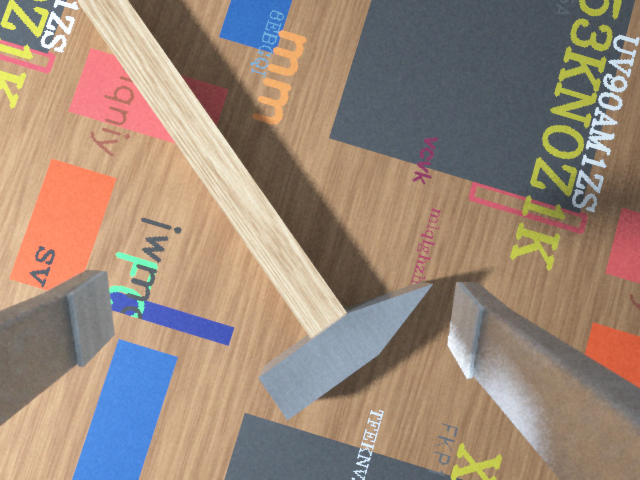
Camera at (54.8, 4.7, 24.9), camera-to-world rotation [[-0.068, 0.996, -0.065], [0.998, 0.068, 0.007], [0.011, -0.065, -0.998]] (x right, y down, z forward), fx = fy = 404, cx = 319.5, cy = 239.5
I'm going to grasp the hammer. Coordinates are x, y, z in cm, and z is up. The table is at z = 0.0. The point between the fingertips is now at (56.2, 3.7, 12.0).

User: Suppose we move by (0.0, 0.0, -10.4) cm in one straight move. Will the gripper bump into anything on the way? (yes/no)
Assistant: yes

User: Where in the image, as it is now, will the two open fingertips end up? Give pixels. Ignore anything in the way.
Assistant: (203, 286) and (390, 292)

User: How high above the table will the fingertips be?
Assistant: 1.6 cm
